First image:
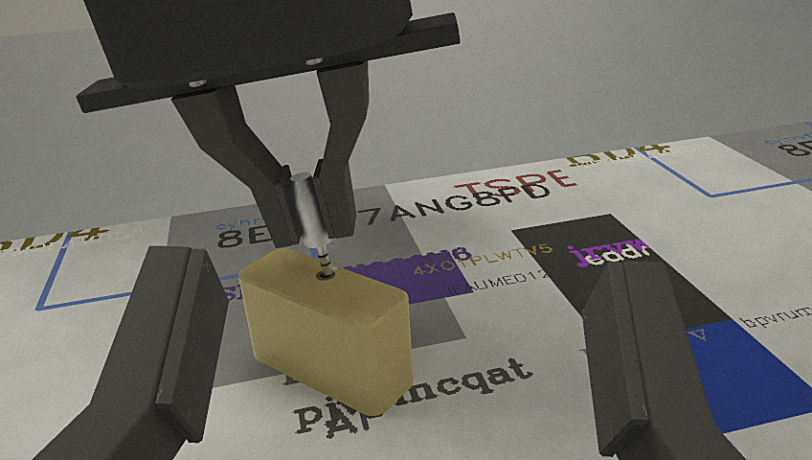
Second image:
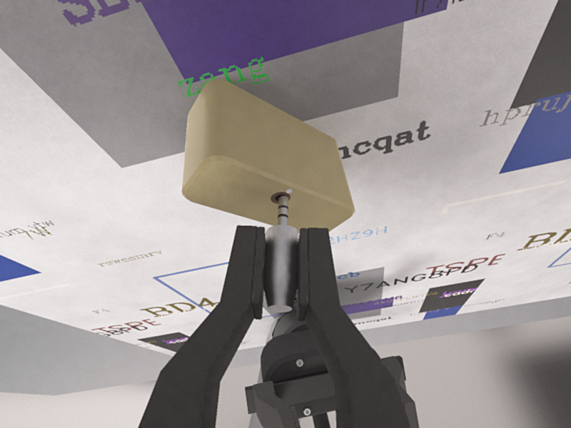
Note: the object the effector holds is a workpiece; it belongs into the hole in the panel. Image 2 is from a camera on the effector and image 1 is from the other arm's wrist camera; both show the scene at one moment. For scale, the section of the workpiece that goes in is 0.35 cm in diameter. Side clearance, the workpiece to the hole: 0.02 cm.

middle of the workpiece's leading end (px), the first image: (328, 273)
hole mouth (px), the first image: (325, 275)
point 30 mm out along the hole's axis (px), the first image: (315, 199)
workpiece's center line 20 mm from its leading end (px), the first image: (314, 225)
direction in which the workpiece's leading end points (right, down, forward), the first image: [0.18, 0.86, 0.47]
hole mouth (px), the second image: (280, 198)
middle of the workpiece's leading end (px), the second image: (283, 197)
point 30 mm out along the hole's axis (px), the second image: (290, 279)
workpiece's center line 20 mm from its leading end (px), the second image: (281, 249)
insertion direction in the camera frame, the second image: [-0.10, -0.83, 0.54]
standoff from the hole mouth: 0.3 mm
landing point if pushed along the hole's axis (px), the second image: (283, 197)
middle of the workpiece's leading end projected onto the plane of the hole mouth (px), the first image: (328, 274)

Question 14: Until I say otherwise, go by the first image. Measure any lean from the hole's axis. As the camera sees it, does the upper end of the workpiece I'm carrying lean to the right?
No

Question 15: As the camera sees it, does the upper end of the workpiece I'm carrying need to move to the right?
Yes

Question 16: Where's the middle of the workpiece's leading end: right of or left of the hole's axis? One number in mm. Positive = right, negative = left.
1.0

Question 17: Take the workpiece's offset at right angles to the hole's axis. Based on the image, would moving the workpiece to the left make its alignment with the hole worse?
No

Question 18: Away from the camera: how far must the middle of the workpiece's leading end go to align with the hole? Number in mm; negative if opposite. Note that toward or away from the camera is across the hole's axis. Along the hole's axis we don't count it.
-0.2
